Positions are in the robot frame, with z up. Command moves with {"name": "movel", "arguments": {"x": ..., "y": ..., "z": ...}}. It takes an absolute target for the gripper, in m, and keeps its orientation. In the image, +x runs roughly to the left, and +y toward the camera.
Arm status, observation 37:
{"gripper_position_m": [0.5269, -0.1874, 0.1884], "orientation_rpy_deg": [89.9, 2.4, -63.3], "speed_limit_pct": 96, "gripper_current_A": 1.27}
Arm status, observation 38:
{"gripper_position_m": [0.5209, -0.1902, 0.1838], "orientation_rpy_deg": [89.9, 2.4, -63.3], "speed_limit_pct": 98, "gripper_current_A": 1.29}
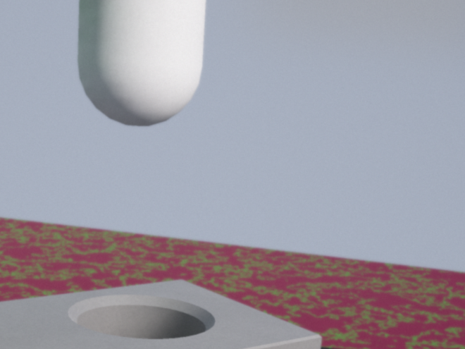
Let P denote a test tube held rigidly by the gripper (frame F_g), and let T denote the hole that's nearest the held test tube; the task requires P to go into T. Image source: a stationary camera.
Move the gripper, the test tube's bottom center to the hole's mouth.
{"name": "movel", "arguments": {"x": 0.5173, "y": -0.1859, "z": 0.1410}}
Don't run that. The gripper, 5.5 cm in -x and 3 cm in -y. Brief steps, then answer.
Now at [0.5209, -0.1902, 0.1838]
Move by [-0.0550, -0.0300, 0.0000]
x: 0.5209 - 0.0550 = 0.4659
y: -0.1902 - 0.0300 = -0.2202
z: 0.1838 + 0.0000 = 0.1838
So: {"name": "movel", "arguments": {"x": 0.4659, "y": -0.2202, "z": 0.1838}}
